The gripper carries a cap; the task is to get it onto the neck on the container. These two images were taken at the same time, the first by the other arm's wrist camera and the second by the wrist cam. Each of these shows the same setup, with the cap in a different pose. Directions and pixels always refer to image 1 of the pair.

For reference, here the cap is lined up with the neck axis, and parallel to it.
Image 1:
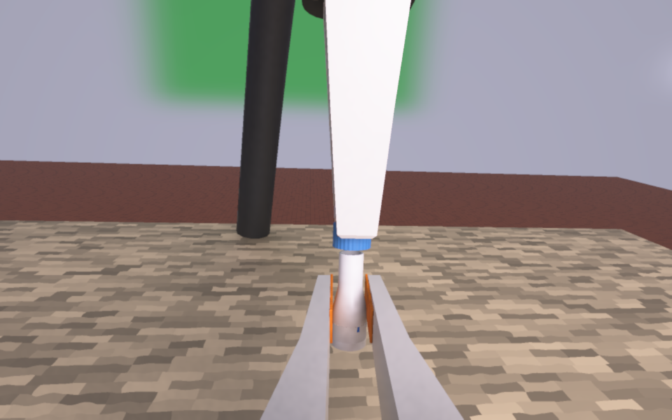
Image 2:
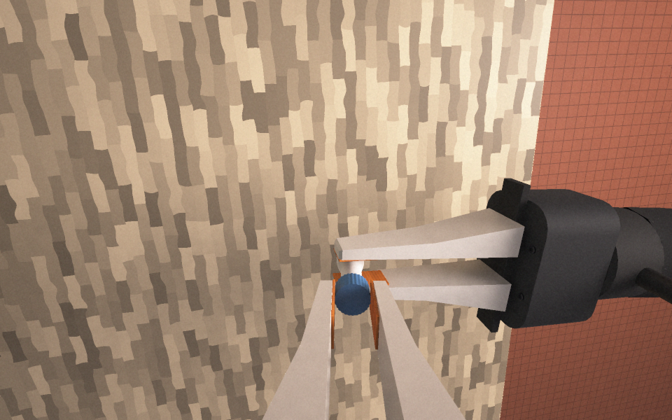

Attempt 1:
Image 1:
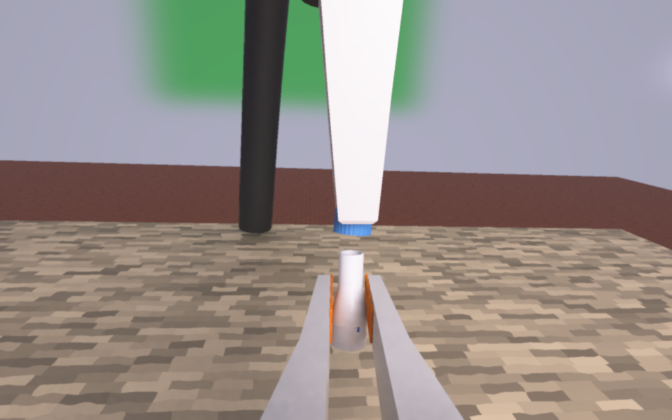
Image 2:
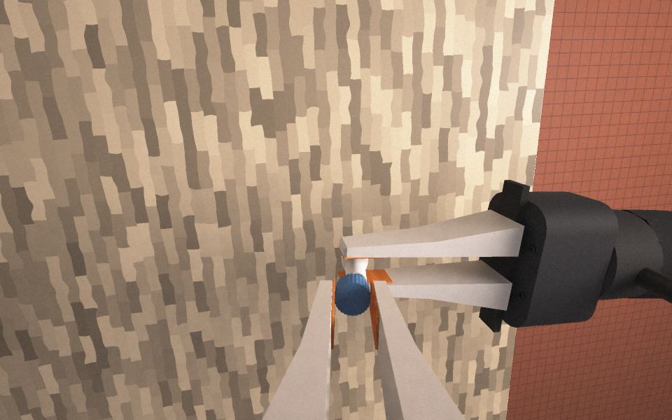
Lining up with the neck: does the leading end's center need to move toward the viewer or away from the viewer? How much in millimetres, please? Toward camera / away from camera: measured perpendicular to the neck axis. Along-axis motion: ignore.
2.3 mm toward

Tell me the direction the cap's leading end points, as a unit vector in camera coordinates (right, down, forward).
[-0.08, 0.99, 0.07]

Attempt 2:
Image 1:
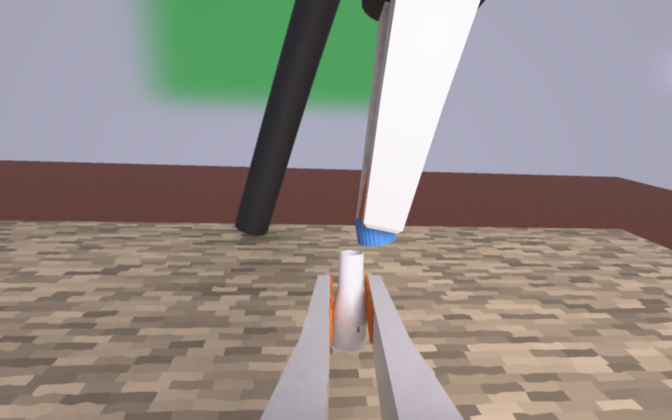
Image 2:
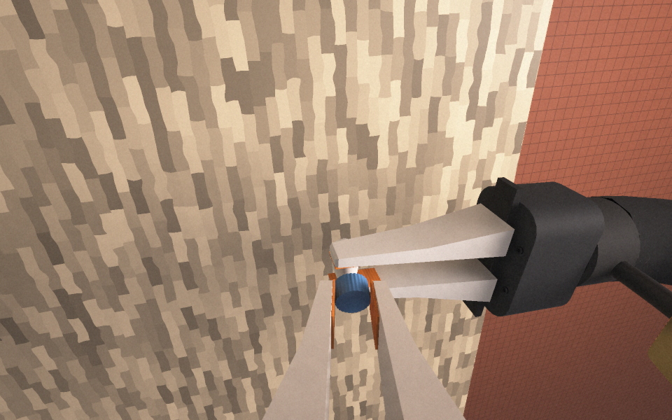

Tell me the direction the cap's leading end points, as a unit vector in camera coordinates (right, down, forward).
[0.16, 0.97, 0.16]

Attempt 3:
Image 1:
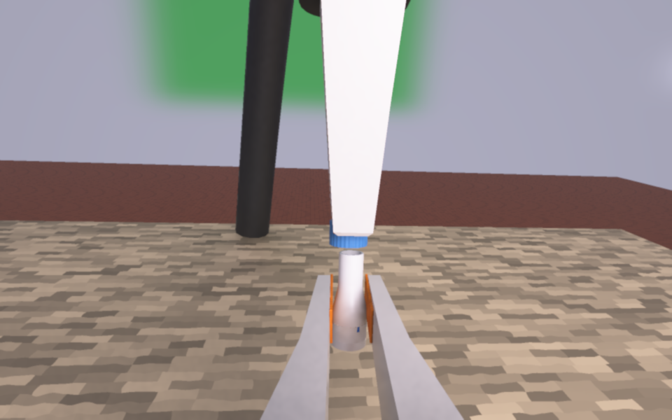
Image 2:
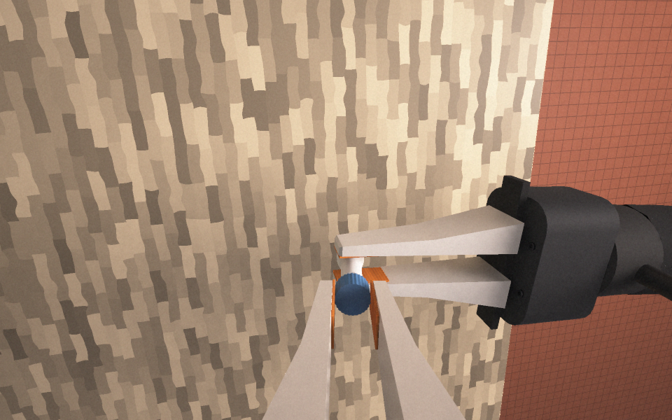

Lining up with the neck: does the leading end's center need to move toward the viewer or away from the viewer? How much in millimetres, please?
0.1 mm away

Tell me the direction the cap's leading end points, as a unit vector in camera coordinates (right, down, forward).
[-0.03, 0.99, 0.10]

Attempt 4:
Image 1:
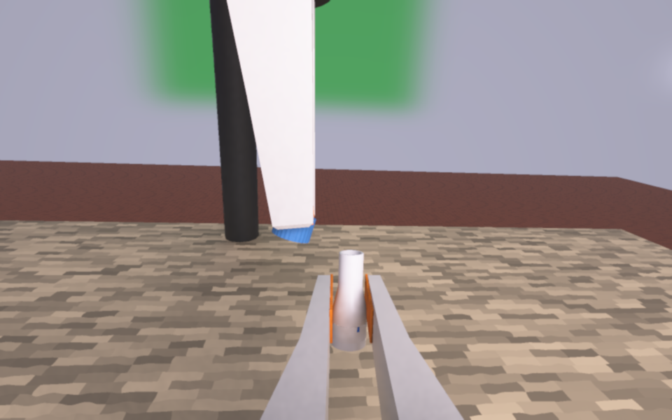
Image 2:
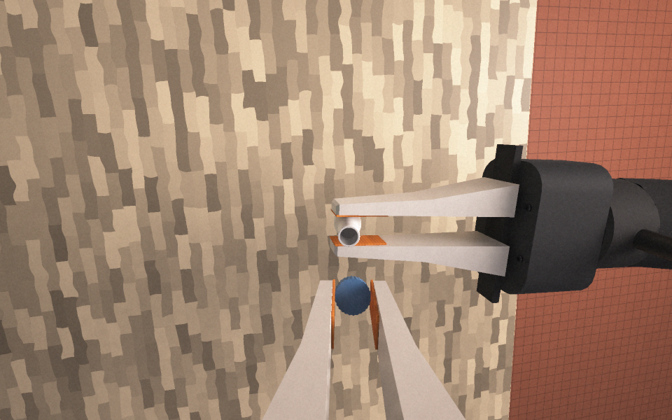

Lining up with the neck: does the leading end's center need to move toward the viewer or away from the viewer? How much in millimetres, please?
1.7 mm away

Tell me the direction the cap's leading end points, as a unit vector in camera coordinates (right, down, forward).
[-0.30, 0.95, 0.10]
